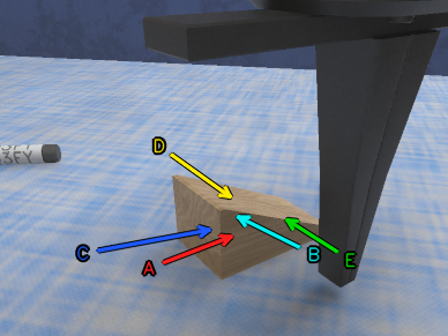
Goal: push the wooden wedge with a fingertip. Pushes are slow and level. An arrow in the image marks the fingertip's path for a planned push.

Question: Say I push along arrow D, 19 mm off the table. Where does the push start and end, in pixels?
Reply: From (171, 154) to (230, 196)

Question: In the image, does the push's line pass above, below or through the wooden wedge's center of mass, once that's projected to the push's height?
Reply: Through it

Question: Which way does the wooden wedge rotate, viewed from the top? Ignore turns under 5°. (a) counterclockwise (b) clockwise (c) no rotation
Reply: c
